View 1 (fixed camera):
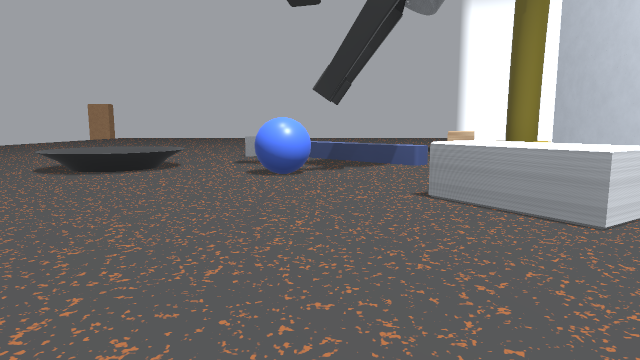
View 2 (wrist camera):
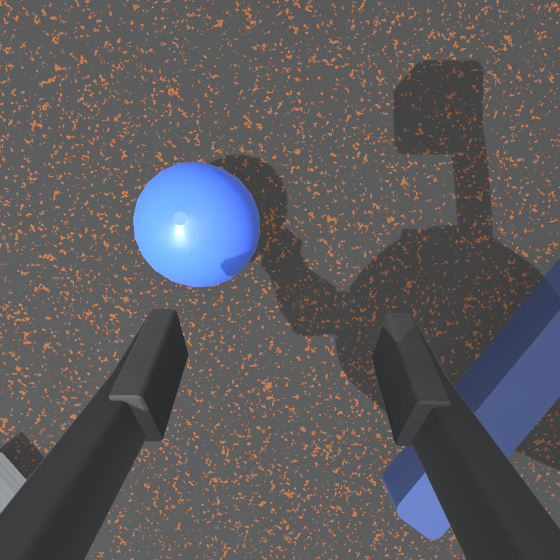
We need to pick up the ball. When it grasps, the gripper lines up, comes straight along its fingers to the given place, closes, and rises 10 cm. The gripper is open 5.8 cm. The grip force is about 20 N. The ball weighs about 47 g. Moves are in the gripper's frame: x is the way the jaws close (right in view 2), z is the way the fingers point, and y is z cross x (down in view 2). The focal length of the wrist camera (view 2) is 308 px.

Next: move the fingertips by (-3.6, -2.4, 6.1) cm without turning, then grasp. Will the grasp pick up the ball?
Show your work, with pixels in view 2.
Open fingertips: (123, 176) and (266, 178)
Their height above the table: 3.7 cm
Way in: clear.
The fingers overlap it by 2.6 cm from their tips.
Width at the pads: 4.6 cm
Once gripped, the pads press on it about 25° from head-on.
Weight: about 47 g
Center of mass: (199, 226)
The pads can hold that.
Answer: Yes
